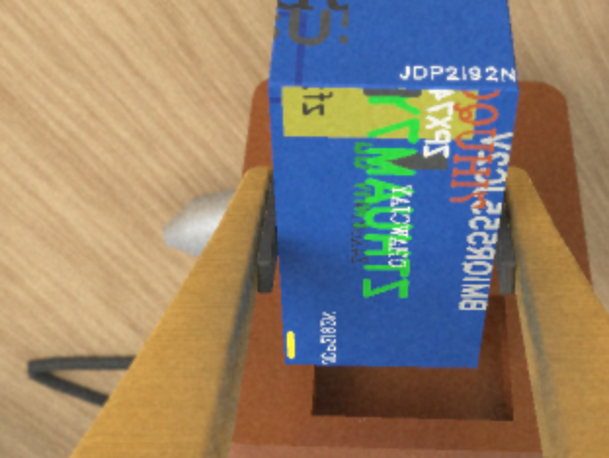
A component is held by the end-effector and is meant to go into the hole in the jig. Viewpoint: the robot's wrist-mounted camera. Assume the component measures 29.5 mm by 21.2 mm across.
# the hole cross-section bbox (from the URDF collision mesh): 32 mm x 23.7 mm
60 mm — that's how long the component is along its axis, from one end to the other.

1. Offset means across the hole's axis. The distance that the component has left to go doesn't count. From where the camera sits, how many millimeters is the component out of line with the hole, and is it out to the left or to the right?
5.4 mm, to the left
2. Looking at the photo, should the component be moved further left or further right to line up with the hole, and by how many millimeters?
Further right, 5.4 mm
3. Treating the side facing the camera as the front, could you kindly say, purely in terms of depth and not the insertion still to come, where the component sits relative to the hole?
Behind it
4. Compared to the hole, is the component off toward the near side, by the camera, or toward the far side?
Toward the far side, 1.5 mm.
